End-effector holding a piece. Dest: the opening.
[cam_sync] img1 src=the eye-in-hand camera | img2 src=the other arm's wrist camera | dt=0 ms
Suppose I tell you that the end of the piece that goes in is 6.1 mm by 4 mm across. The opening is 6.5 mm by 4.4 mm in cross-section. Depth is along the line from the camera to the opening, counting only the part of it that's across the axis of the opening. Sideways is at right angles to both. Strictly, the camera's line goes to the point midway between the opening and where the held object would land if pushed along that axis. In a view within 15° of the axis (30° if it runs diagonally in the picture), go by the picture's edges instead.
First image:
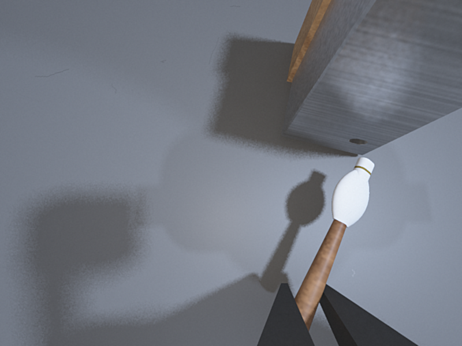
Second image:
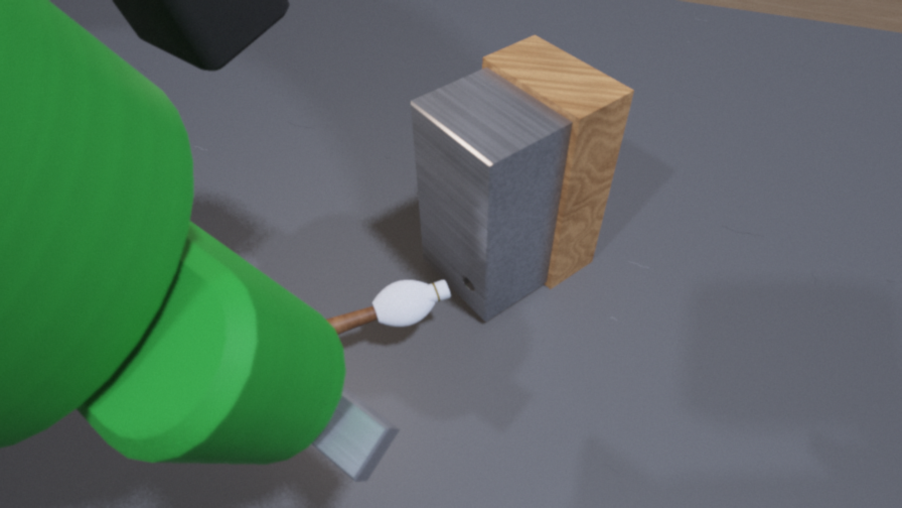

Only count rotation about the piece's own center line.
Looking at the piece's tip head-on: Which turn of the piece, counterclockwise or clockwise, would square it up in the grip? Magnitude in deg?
Clockwise, 22°
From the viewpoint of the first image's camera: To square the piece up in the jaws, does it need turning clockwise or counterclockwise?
Counterclockwise
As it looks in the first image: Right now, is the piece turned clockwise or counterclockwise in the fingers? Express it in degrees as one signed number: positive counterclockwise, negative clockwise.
-22
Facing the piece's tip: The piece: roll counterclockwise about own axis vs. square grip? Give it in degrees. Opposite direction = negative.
22
